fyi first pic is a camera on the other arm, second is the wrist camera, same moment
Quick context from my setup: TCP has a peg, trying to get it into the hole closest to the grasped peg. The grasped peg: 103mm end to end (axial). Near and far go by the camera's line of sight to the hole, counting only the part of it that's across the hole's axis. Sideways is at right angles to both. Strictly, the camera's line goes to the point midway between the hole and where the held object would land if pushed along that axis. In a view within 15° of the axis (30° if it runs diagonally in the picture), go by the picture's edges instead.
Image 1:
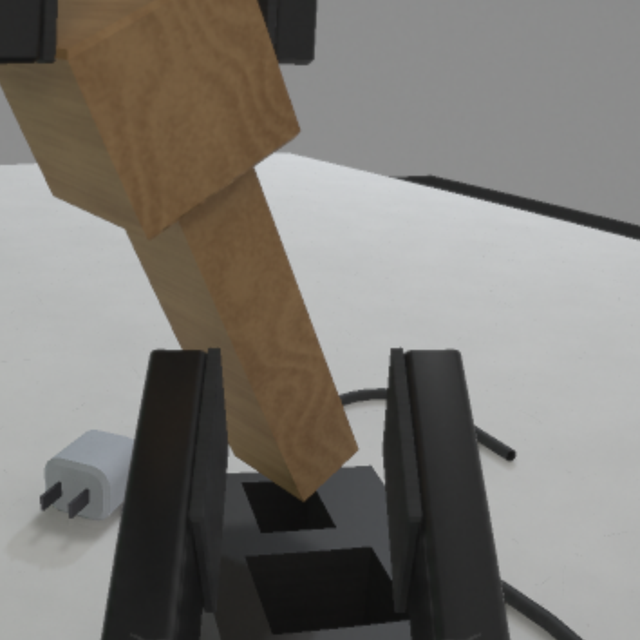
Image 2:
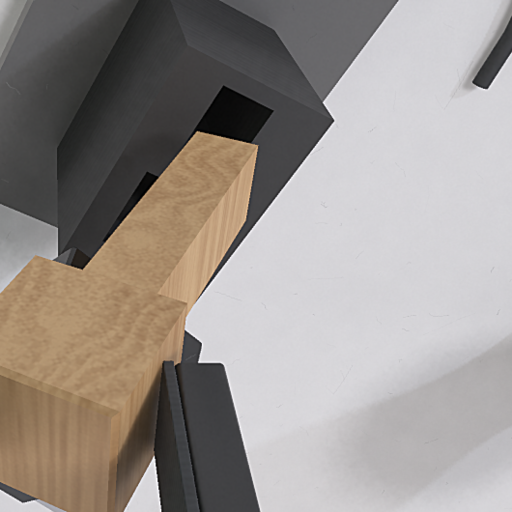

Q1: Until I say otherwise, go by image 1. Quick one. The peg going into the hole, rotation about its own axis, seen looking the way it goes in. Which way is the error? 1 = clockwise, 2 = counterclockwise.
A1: 2

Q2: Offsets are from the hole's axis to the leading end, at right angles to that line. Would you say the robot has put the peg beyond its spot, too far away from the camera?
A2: No

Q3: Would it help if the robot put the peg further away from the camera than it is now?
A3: Yes

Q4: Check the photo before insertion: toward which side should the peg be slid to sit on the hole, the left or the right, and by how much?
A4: The left, 1.5 mm

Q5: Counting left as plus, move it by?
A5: 1.5 mm

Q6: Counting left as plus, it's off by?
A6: -1.5 mm

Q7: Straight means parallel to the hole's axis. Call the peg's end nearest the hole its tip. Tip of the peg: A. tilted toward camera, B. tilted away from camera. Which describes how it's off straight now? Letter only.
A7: B

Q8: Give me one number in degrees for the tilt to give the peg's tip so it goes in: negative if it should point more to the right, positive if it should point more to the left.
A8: +19°

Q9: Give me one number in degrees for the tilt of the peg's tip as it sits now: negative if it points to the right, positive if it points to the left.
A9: -19°
